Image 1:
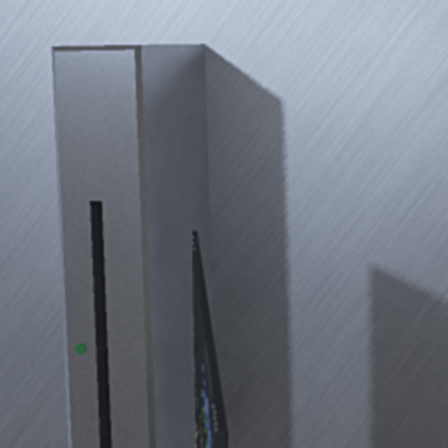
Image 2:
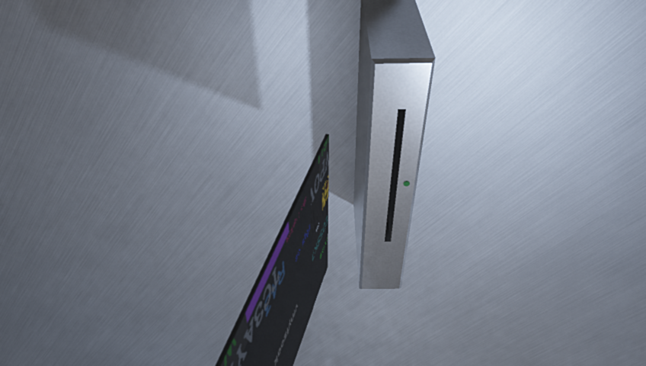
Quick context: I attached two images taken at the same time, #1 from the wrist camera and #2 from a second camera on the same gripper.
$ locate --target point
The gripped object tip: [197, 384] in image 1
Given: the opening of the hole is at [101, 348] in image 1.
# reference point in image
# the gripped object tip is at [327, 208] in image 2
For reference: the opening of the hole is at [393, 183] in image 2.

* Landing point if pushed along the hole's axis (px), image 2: [326, 178]
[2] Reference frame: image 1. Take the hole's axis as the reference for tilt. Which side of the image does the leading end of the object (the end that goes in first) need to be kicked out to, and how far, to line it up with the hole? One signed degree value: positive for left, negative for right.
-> -16°
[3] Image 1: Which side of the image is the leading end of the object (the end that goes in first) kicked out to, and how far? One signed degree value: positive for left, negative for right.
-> 16°
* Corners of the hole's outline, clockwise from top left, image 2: [397, 109], [406, 109], [390, 241], [384, 241]
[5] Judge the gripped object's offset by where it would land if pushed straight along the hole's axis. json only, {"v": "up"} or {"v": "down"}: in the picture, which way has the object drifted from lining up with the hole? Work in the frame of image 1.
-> {"v": "down"}
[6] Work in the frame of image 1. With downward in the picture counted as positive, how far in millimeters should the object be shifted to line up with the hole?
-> -2.1 mm
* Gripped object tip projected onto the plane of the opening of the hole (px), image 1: [215, 359]
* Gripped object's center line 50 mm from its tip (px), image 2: [265, 363]
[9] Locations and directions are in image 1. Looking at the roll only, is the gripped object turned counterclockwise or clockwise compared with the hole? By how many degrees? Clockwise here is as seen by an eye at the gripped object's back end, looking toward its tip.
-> Clockwise, 1°
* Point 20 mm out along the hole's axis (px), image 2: [401, 230]
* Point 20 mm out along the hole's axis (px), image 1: [58, 387]
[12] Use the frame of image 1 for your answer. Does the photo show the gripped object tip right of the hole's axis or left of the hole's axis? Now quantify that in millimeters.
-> Right, 21.1 mm
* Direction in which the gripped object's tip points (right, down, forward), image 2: [0.28, -0.64, 0.71]
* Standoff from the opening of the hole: 13.2 mm
